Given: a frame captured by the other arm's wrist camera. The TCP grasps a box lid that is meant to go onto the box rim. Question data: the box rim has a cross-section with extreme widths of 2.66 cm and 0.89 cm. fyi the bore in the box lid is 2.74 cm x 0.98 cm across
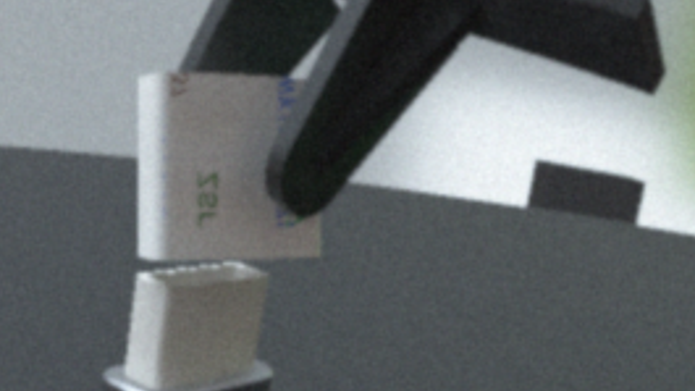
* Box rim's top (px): (205, 274)
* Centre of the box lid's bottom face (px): (230, 257)
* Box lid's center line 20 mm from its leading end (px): (231, 141)
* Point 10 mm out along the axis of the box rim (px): (213, 220)
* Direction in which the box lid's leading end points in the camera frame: [-0.01, 0.98, 0.19]
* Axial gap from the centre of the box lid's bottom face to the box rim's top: 5 mm
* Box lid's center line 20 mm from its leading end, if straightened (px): (247, 143)
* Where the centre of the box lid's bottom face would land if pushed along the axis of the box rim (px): (226, 285)
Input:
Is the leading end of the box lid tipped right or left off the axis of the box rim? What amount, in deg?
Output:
7.9° right
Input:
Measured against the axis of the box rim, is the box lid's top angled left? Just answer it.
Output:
Yes
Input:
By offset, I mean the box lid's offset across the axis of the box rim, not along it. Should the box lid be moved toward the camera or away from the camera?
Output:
away from the camera
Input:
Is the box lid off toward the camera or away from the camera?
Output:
toward the camera
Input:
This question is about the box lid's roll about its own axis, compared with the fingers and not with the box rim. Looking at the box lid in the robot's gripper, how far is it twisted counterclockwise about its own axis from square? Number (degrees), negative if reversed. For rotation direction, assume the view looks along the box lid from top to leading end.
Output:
-25.6
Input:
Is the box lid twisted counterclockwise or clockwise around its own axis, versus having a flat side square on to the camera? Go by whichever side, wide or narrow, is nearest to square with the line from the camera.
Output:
Counterclockwise
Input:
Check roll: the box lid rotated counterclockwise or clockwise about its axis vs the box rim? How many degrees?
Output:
26.1° clockwise
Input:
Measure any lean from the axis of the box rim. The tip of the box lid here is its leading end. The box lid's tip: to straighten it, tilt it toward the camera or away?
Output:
Away, by 8.4°.
